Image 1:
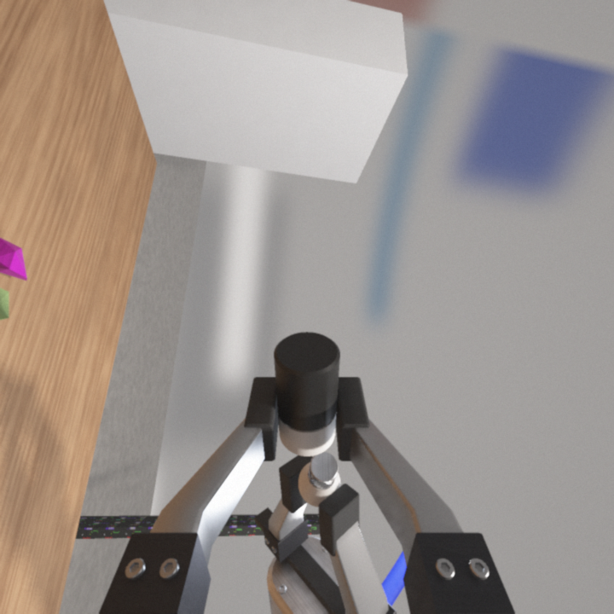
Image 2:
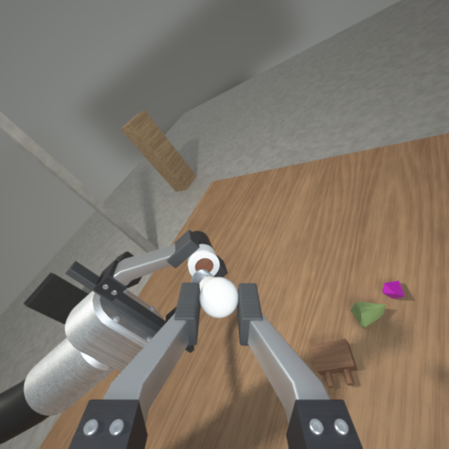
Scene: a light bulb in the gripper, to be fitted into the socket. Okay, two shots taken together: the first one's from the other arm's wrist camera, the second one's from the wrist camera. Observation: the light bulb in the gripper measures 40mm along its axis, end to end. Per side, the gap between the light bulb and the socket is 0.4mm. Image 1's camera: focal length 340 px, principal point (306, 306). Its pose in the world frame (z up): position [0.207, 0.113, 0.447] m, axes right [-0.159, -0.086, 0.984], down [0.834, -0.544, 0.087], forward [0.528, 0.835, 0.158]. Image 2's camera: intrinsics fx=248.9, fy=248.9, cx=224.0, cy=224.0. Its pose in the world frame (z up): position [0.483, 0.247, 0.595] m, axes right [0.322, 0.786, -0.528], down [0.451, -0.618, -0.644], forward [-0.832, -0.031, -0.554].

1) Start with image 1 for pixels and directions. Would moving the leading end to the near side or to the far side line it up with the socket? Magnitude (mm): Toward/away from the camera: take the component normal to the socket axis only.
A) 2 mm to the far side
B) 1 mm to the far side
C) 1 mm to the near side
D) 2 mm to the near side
B
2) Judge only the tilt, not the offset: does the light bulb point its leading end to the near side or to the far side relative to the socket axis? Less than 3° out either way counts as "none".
Near side
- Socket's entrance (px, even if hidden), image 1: (307, 430)
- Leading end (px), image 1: (324, 466)
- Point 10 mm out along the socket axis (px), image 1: (307, 445)
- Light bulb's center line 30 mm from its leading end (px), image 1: (319, 483)
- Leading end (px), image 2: (200, 278)
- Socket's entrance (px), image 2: (204, 266)
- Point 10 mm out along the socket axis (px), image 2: (206, 273)
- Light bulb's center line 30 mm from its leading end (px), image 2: (220, 298)
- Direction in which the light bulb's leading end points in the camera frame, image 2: [-0.46, -0.19, 0.87]
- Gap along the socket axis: 25 mm
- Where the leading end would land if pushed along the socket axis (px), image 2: (195, 261)
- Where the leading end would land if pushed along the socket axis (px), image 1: (326, 433)
